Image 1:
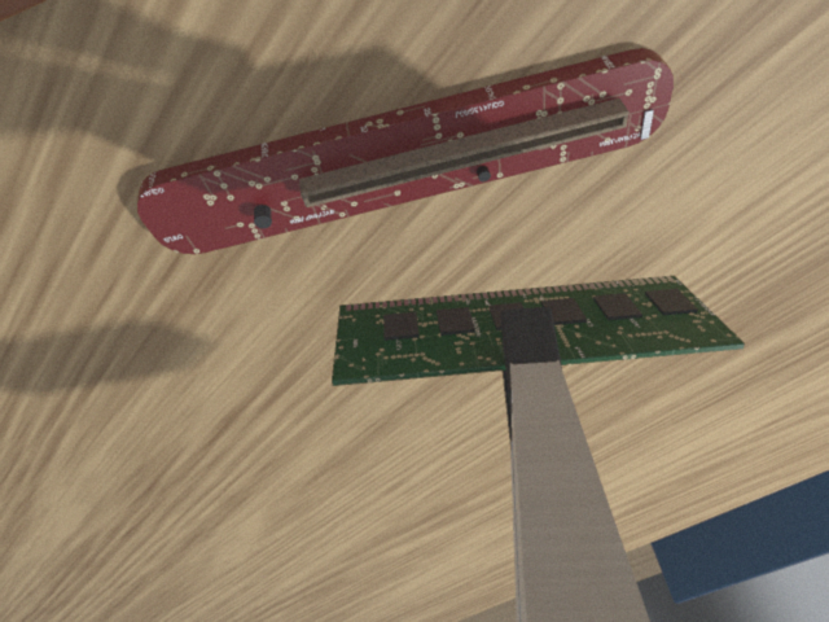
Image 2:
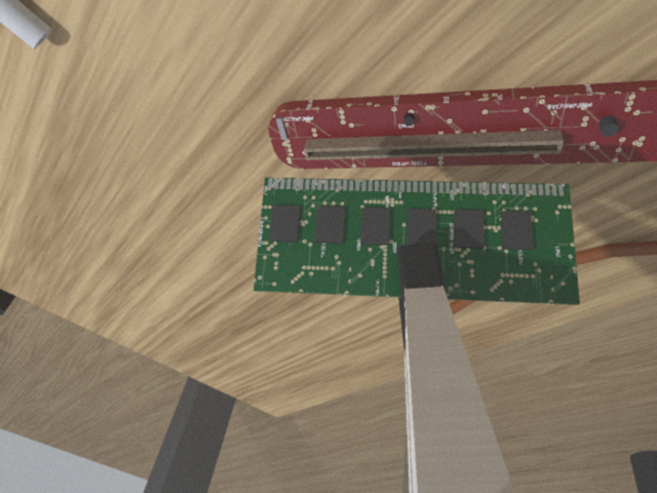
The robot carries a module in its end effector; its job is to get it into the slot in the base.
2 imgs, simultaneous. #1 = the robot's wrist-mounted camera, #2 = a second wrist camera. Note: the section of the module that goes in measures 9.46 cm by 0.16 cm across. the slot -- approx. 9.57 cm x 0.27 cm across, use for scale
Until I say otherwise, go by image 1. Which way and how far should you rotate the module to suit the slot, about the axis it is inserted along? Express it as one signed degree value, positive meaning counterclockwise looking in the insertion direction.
+8°
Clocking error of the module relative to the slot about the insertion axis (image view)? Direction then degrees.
CW 8 deg
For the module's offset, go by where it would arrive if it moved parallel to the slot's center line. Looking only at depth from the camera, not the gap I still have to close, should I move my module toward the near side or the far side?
Toward the near side.
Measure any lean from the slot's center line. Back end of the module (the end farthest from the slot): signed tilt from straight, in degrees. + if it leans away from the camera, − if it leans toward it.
-25°
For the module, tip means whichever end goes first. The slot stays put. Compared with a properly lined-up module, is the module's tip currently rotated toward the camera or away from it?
The tip is rotated 25° away from the camera.
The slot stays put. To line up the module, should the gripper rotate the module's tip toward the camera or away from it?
Rotate the tip 25° toward the camera.
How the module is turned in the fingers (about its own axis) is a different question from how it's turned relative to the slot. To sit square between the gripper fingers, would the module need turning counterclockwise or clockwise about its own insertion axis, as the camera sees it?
Counterclockwise
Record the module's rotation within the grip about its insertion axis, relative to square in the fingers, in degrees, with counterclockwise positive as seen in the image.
-4°
